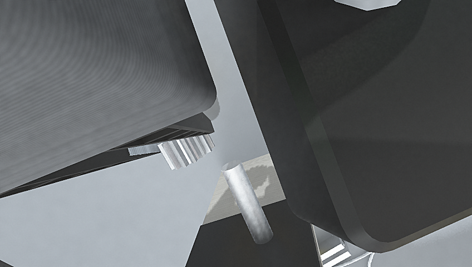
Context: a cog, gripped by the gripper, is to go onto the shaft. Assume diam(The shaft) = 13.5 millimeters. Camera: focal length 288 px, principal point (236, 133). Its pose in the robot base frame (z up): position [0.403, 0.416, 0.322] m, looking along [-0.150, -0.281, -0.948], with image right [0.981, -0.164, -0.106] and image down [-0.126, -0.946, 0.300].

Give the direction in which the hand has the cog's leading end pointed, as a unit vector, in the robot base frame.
[0.27, -0.96, -0.02]
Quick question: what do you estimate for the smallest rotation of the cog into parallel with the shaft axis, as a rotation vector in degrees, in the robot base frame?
[-1, 0, -2]
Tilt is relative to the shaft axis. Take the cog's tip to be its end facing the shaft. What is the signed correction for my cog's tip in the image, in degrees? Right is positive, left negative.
-3°
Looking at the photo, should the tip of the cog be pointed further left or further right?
It should be pointed further left.
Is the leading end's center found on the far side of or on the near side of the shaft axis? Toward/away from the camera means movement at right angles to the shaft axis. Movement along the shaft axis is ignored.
far side
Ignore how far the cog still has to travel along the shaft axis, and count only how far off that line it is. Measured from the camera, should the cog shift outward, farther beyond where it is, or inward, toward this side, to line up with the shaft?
Inward
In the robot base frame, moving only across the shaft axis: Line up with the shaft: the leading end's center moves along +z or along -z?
+z
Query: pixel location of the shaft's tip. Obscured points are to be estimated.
(230, 165)
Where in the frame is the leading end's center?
(192, 156)
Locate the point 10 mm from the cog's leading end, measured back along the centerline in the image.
(185, 142)
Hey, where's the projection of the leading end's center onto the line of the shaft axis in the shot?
(222, 147)
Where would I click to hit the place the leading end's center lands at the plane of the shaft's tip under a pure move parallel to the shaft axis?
(201, 173)
